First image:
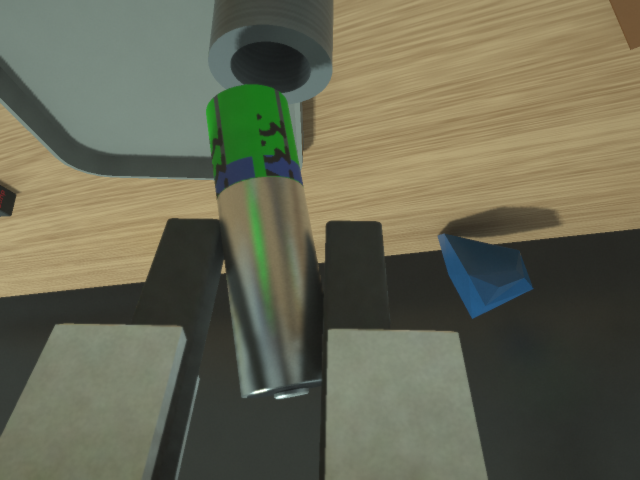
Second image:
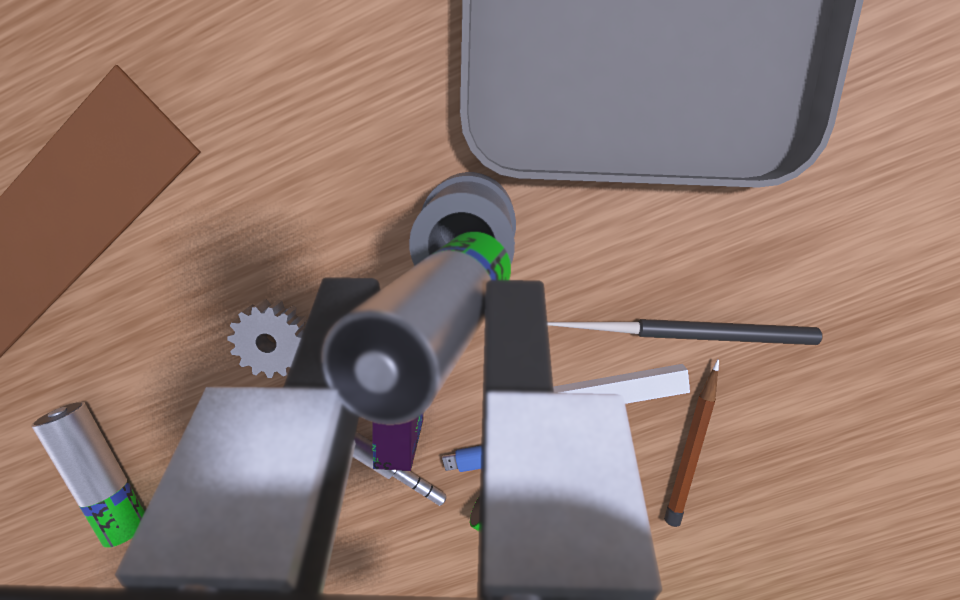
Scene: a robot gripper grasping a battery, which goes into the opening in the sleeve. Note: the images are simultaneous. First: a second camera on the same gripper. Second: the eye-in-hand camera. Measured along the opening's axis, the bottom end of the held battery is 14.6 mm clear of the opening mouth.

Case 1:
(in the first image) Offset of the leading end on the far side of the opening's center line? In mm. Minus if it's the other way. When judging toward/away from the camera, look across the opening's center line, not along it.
-2.1

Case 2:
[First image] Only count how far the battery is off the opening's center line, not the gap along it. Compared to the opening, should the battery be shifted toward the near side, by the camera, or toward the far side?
Toward the far side, 2.1 mm.

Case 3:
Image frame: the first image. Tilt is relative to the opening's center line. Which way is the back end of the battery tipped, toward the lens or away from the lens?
Toward the lens

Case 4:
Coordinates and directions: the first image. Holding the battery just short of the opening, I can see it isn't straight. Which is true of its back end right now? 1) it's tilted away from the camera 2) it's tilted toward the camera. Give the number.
2

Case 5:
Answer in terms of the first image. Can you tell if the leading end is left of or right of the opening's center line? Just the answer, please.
left

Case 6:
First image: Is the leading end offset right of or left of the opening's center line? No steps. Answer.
left

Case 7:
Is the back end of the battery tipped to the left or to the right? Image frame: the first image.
right

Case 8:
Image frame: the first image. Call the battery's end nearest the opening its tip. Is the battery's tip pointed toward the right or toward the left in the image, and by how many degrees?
Toward the left, 11°

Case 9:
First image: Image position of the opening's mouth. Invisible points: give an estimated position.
[270, 69]

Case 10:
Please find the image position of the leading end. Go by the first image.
[247, 109]

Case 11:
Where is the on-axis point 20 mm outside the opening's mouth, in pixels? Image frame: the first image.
[266, 134]

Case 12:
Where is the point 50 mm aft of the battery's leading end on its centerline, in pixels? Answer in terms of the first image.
[276, 298]

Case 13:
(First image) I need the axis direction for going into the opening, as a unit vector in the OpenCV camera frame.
[0.02, -0.95, 0.32]

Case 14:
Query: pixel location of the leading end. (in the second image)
[475, 267]

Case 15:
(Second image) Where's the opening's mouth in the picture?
[462, 246]

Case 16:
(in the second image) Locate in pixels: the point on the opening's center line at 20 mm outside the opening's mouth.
[457, 261]

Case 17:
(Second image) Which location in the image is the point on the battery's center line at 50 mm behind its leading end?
[418, 327]

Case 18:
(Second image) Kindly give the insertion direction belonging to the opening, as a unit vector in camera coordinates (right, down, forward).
[0.02, -0.31, 0.95]

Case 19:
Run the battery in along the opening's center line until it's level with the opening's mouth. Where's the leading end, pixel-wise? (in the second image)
[477, 255]

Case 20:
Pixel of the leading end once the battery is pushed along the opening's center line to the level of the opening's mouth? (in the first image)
[251, 62]
